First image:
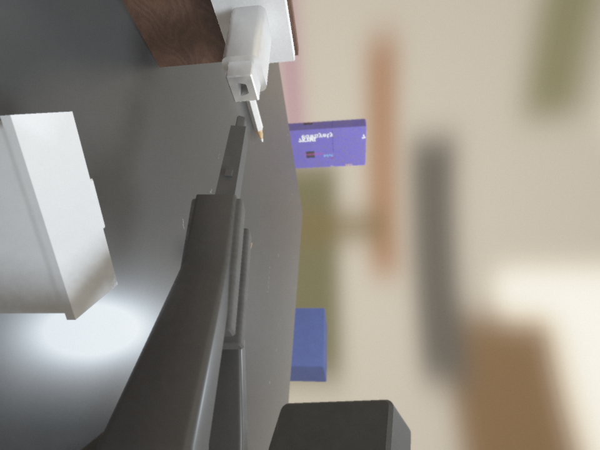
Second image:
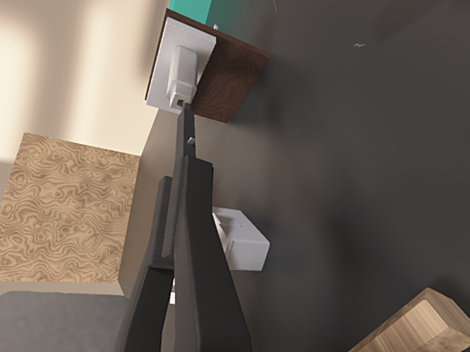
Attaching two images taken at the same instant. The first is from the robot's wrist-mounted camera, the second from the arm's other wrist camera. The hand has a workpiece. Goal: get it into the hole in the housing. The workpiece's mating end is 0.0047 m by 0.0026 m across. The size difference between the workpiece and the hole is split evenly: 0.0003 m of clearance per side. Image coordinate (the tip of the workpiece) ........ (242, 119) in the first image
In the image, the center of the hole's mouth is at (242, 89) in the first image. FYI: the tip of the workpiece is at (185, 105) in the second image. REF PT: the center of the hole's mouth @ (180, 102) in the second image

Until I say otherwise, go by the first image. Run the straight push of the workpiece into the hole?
No. Roll the workpiece 9° counterclockwise, as seen from its rear end. Move the workpiece 1.2 mm left and 6.5 mm to the near side. Then slide it straight in.
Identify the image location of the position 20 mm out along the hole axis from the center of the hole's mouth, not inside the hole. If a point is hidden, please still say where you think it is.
(235, 137)
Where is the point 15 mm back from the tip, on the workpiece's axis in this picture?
(235, 156)
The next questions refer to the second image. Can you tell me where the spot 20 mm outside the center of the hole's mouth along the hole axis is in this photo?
(177, 135)
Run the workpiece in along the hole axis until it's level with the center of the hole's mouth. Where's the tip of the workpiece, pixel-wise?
(186, 94)
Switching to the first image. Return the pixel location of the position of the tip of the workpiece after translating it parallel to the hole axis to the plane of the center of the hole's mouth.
(244, 104)
